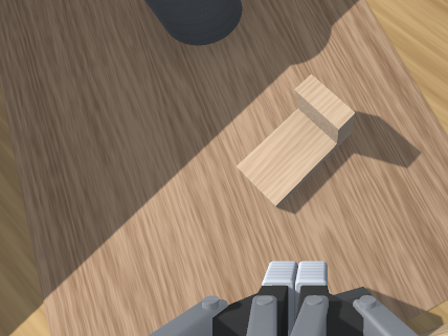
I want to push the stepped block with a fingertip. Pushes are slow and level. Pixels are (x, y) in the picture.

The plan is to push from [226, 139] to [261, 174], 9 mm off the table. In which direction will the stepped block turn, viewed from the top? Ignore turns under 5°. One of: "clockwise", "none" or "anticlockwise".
anticlockwise
